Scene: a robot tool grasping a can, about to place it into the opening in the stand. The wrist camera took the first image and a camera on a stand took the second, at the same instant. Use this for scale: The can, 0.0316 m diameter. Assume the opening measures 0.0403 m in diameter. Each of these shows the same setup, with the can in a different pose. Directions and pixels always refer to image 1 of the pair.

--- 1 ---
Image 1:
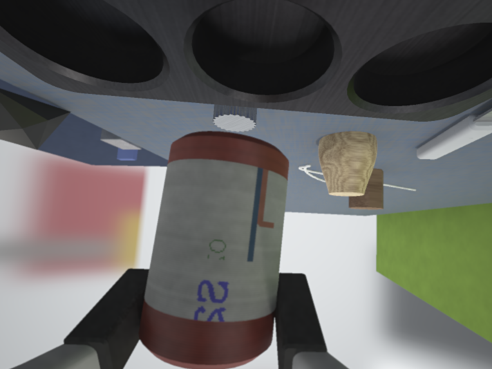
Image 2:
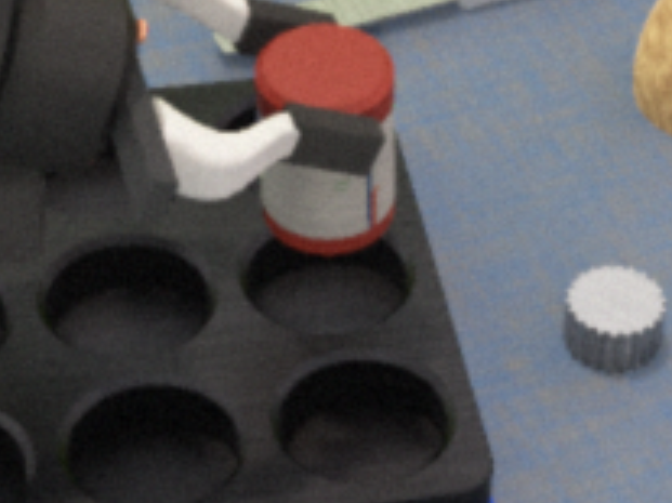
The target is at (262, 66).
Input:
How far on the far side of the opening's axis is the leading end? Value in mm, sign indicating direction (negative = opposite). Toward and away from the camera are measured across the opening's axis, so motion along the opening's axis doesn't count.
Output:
-0.9
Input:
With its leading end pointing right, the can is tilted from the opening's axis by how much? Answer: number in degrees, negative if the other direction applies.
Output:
3

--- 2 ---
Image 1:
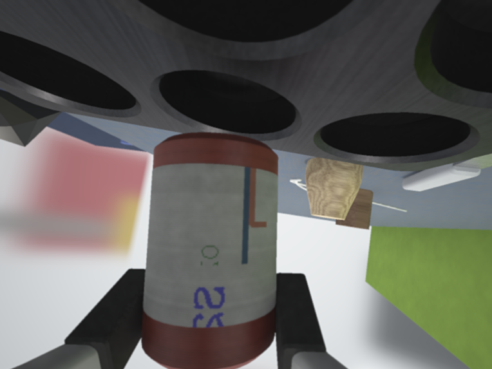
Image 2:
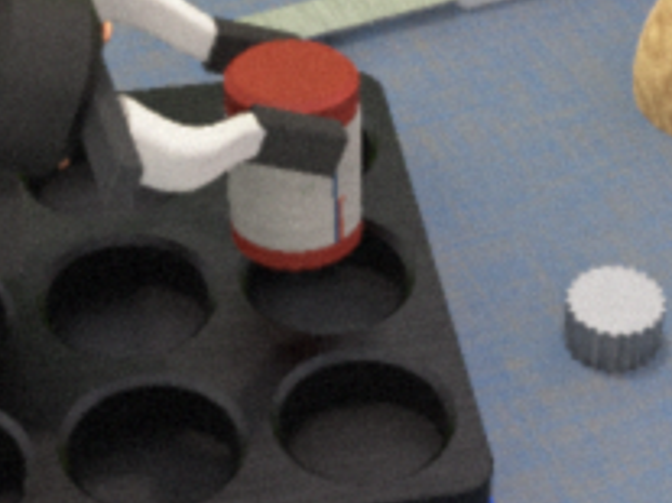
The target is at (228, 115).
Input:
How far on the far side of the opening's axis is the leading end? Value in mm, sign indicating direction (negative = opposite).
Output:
-7.5
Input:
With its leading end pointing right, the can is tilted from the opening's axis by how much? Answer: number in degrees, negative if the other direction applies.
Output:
-8

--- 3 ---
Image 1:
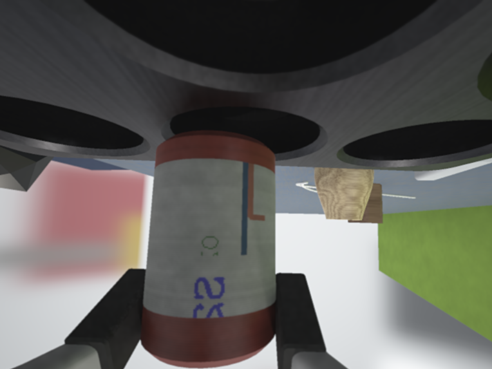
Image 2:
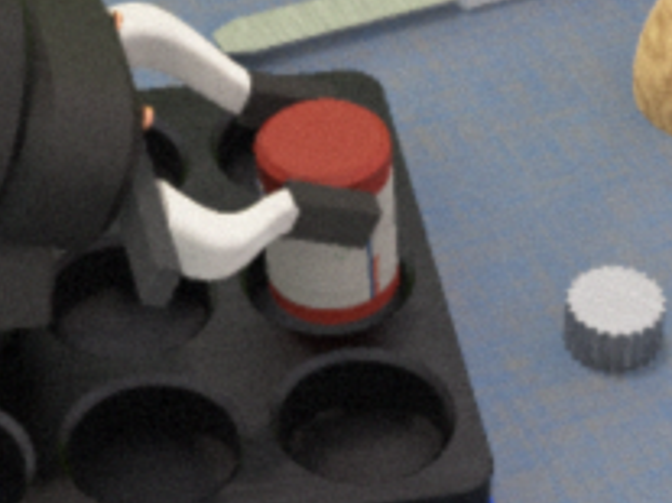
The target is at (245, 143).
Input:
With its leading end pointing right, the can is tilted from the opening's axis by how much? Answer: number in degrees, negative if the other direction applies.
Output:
-1

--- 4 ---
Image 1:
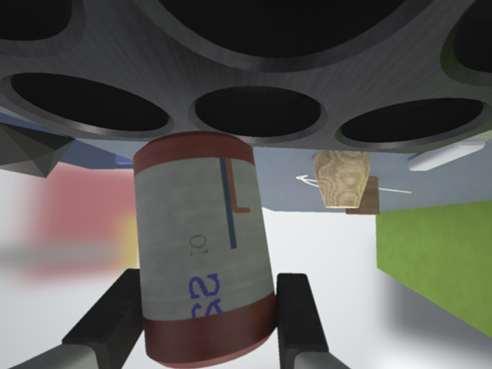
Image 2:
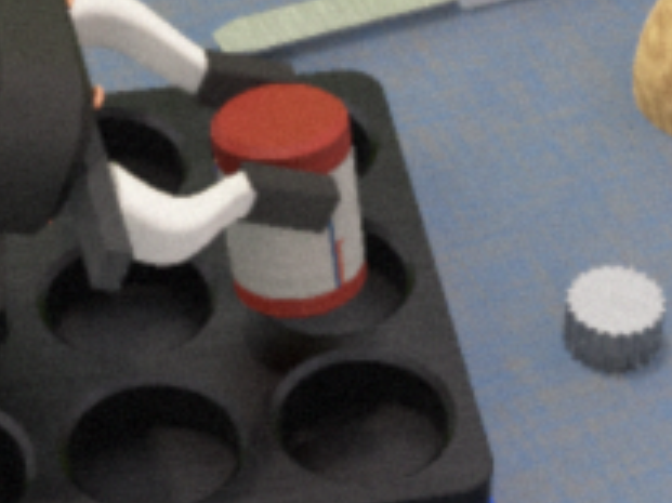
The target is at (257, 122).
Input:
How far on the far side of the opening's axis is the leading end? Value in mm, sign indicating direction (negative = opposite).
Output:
-8.3
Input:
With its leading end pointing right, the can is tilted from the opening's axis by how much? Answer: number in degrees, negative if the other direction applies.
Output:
-10

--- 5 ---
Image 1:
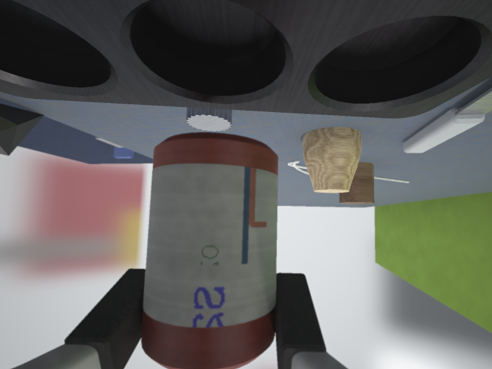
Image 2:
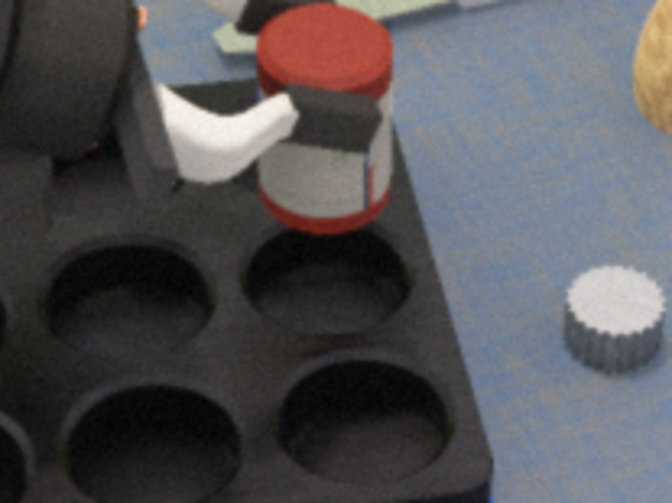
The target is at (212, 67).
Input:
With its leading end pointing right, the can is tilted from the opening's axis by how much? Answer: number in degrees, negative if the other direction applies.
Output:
0
